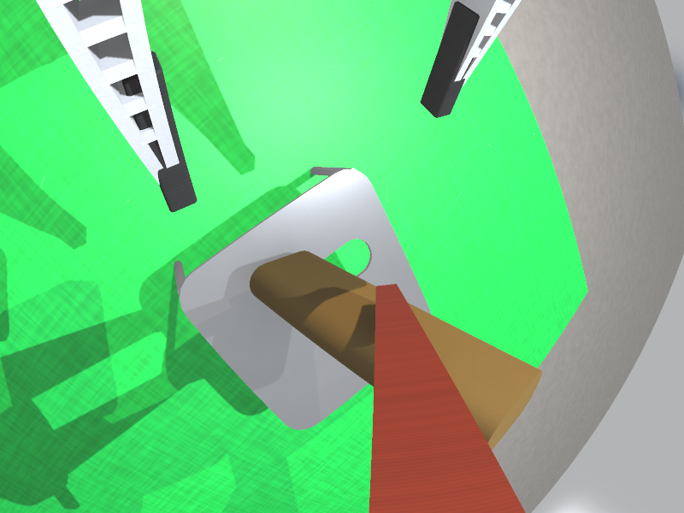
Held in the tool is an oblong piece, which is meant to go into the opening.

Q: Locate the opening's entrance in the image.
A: x=341, y=268
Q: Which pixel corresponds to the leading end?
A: x=283, y=274
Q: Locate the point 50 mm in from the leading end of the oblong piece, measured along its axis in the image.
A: x=364, y=324
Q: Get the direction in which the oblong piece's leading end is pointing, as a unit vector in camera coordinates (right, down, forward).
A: [-0.66, -0.32, 0.68]
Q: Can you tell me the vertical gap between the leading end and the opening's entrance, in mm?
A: 11.8 mm
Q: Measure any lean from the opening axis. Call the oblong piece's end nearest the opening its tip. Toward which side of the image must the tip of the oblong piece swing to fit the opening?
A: Right
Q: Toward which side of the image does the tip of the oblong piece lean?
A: Left
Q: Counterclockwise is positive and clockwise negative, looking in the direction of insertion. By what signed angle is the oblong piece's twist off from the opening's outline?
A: -23.7°
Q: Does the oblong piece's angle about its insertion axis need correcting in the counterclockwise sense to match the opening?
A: Yes.
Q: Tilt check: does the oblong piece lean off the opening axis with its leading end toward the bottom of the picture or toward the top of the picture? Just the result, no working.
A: up
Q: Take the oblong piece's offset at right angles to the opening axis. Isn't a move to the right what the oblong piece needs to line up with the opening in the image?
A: Yes
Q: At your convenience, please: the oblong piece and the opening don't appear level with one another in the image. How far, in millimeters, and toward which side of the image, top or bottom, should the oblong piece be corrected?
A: Toward the bottom, 5.2 mm
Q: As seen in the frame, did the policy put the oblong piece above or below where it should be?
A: Above
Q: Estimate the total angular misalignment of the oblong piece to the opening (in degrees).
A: 17.3 deg
